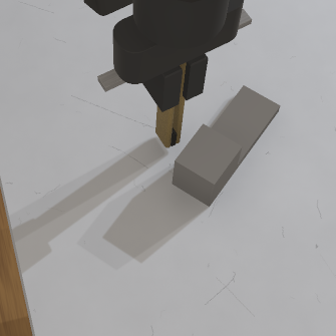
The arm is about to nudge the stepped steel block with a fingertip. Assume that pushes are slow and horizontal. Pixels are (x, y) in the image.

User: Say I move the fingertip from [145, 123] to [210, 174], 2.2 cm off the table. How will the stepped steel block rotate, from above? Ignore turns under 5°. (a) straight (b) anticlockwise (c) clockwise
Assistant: b
